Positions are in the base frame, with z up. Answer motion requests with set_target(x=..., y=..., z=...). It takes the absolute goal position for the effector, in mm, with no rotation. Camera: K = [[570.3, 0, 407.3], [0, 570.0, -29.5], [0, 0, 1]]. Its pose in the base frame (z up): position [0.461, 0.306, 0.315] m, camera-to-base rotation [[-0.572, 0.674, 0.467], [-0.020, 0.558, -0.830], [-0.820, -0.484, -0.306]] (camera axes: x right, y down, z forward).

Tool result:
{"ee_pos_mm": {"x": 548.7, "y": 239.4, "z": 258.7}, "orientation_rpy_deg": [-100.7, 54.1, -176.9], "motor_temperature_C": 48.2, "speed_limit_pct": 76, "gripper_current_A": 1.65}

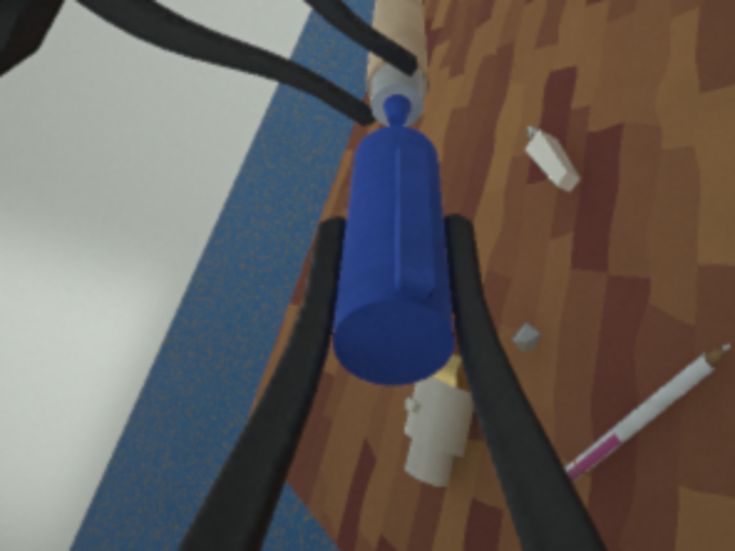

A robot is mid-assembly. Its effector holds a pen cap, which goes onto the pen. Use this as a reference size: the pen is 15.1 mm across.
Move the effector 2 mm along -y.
set_target(x=548.7, y=237.4, z=258.7)
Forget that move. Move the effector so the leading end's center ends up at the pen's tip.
set_target(x=551.7, y=224.9, z=257.2)
